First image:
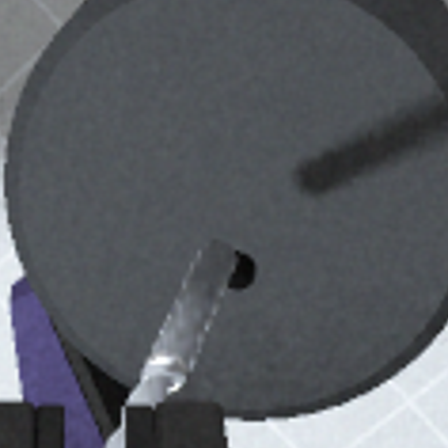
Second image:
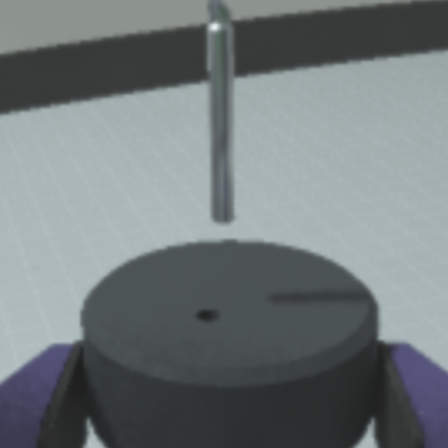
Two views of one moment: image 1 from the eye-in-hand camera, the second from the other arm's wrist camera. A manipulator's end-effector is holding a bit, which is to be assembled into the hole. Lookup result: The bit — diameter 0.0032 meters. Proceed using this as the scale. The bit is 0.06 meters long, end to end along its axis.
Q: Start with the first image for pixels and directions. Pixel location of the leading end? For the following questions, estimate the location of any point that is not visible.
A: (217, 257)
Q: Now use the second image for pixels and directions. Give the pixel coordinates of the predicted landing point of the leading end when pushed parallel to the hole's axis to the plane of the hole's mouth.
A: (223, 299)
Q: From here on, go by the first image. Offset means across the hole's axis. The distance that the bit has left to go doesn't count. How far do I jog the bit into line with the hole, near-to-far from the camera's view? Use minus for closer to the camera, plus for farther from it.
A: +4.7 mm
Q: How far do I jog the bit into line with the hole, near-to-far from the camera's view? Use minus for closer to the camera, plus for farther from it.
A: +4.7 mm
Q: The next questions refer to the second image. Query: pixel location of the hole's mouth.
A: (208, 315)
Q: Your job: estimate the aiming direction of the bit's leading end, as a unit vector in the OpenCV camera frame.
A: [0.00, 0.90, 0.43]
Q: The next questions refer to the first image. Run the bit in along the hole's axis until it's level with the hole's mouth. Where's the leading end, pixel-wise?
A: (235, 215)
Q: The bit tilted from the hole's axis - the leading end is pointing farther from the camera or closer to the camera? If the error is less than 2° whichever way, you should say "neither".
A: neither
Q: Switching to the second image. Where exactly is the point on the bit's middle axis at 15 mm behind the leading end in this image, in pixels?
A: (221, 113)
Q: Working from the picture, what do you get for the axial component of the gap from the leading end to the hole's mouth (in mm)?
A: 11.9
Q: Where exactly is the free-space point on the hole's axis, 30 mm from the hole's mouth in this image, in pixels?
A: (206, 101)
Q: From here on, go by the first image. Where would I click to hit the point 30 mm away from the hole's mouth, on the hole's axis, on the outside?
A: (189, 395)
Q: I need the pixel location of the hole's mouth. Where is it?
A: (236, 270)
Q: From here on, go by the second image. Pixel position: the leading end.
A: (222, 220)
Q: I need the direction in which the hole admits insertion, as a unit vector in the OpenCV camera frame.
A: [-0.01, 0.90, 0.44]
